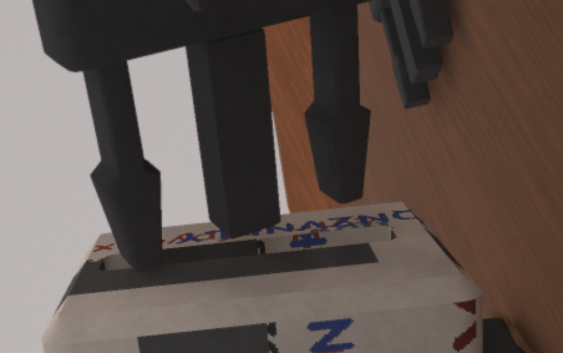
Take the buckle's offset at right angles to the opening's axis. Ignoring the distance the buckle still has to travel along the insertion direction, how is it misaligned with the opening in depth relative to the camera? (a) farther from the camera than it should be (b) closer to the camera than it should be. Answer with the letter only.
a

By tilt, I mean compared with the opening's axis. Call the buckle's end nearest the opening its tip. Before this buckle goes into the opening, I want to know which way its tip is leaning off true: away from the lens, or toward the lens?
Away from the lens

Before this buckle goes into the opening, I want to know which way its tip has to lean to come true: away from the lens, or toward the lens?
Toward the lens

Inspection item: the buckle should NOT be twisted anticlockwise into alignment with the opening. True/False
True
